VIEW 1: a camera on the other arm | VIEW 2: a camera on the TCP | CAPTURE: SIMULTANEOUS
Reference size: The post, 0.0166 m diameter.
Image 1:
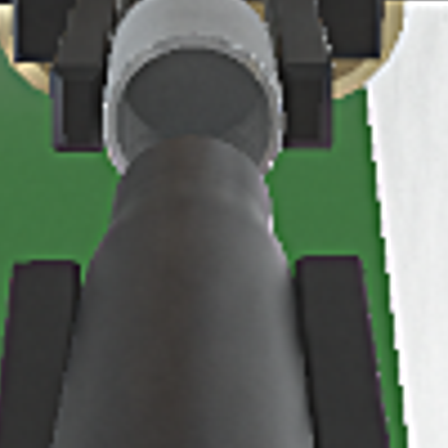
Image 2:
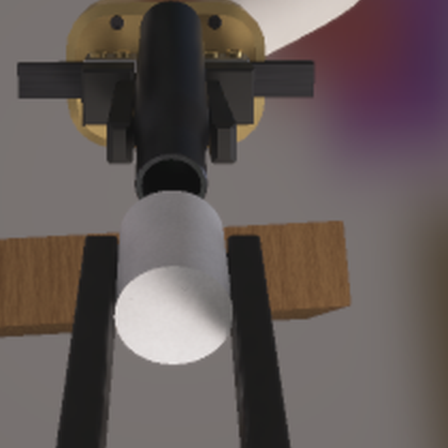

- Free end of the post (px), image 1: (191, 211)
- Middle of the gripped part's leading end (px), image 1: (193, 124)
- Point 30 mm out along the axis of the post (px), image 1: (194, 136)
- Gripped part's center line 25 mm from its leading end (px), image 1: (192, 69)
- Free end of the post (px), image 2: (171, 185)
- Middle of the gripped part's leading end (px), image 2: (171, 235)
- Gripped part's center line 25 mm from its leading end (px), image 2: (173, 307)
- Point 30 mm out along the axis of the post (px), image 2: (171, 259)
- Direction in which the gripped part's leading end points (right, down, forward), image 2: [-0.02, -0.47, 0.88]
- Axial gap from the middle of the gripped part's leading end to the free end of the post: 25.5 mm
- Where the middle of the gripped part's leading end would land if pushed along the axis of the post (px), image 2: (171, 175)
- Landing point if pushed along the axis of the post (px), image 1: (191, 185)
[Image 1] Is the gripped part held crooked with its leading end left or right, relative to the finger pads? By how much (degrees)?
Right, 1°
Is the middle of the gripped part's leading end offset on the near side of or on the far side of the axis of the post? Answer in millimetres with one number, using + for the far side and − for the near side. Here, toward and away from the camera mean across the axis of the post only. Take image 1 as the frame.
-2.8
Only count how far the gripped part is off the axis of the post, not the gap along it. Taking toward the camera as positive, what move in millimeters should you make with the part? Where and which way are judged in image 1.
-2.8 mm
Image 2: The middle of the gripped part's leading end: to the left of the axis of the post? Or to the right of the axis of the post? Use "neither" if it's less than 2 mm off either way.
neither
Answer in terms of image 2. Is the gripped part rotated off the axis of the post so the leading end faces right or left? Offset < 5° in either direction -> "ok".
ok
